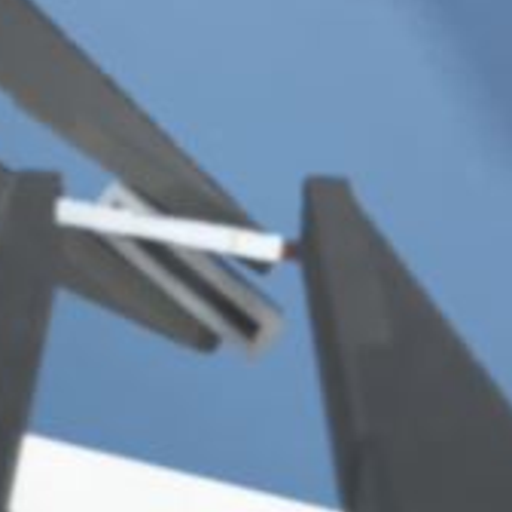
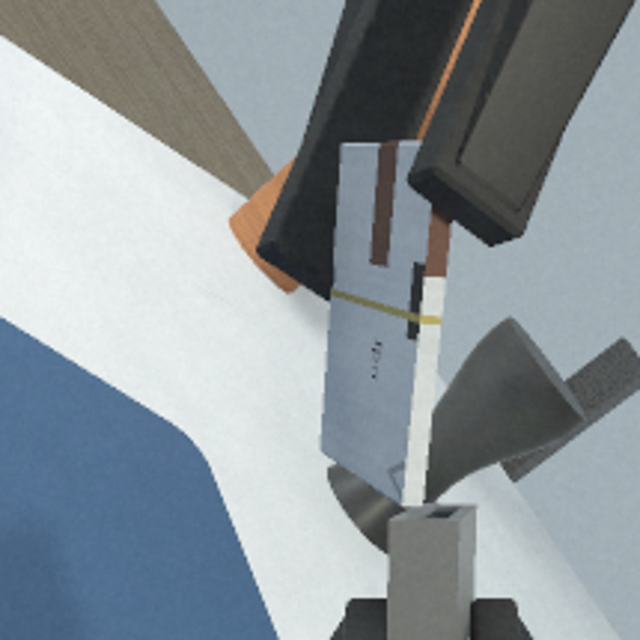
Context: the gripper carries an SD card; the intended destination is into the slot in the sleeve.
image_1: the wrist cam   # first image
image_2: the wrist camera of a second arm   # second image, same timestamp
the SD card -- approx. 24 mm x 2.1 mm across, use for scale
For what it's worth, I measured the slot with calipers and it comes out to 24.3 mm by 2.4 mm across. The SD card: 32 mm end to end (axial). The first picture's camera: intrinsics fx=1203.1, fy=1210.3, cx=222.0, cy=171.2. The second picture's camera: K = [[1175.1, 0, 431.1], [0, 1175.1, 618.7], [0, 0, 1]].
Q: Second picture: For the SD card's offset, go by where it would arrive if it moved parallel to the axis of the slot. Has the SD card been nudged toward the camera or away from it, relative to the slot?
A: Away from it

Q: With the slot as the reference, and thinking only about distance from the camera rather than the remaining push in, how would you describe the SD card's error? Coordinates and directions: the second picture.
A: Further from the camera than the target

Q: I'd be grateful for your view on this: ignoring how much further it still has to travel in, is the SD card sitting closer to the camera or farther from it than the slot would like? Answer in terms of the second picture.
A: farther

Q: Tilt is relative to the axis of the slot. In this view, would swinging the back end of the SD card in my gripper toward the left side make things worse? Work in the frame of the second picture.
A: No

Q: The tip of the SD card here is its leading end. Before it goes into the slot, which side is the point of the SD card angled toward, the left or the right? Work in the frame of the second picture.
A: It's angled toward the left.

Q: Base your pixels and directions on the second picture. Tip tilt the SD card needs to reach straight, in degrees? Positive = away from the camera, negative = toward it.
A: -11°

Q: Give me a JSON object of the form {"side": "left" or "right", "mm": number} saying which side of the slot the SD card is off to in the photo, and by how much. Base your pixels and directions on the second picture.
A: {"side": "left", "mm": 7.3}
